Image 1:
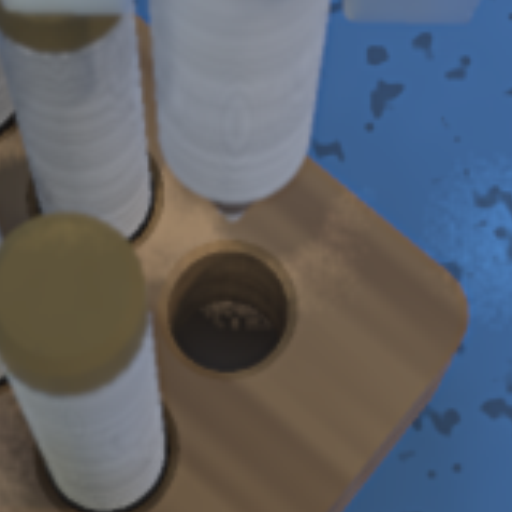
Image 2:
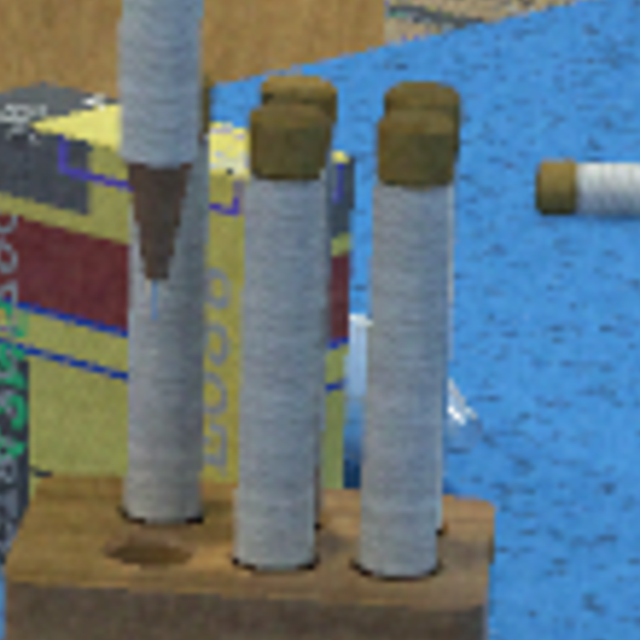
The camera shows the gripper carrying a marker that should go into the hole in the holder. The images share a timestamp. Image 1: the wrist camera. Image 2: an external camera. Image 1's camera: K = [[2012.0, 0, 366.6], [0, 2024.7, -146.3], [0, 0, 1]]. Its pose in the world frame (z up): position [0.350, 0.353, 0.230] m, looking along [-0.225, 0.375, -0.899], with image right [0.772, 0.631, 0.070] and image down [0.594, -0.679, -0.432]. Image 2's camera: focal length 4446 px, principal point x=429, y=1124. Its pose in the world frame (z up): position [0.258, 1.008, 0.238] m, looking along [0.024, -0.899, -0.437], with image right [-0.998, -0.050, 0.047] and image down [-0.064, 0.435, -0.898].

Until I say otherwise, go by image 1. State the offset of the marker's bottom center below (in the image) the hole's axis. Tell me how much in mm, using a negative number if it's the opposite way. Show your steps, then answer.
Bottom at x=231, y=214, hole at x=228, y=308
Gap along the axis ≈ 34.6 mm
Pushed straight in, it lands at x=228, y=308
Its miss has a component of 0.4 px up in the image
Scale that way ≈ 9.96 px/mm
Offset = 0.4 / 9.96 = 0.0 mm
Answer: 0.0
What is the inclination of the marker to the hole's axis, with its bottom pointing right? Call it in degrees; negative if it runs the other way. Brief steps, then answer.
Bottom at x=231, y=214
30 mm back along its center line: x=235, y=101
If it were straight, that would be at x=235, y=101
The difference has a component of 0.0 px left
At about 13.9 px/mm, that's 0.0 / 13.9 = 0.0 mm
Its rear end leans asin(0.0 / 30) = 0° that way
Answer: 0
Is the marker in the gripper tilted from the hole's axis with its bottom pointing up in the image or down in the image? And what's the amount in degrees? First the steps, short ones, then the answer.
Bottom at x=231, y=214
30 mm back along its center line: x=235, y=101
If it were straight, that would be at x=235, y=101
The difference has a component of 0.0 px up in the image
At about 13.33 px/mm, that's 0.0 / 13.33 = 0.0 mm
Its rear end leans asin(0.0 / 30) = 0° that way
Answer: 0°
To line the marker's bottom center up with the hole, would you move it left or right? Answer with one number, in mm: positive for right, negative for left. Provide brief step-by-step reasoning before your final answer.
Bottom at x=231, y=214, hole at x=228, y=308
Gap along the axis ≈ 34.6 mm
Pushed straight in, it lands at x=228, y=308
Its miss has a component of 0.6 px right
Scale that way ≈ 9.93 px/mm
Offset = 0.6 / 9.93 = 0.1 mm
Answer: -0.1
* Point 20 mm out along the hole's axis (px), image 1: x=229, y=258
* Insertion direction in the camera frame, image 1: [-0.07, 0.43, 0.90]
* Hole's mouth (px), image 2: x=150, y=550
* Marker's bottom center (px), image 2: x=155, y=319
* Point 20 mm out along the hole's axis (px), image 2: x=153, y=418
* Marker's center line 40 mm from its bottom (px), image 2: x=161, y=37
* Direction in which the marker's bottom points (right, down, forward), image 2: [-0.05, 0.90, 0.44]
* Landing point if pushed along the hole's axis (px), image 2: x=150, y=550
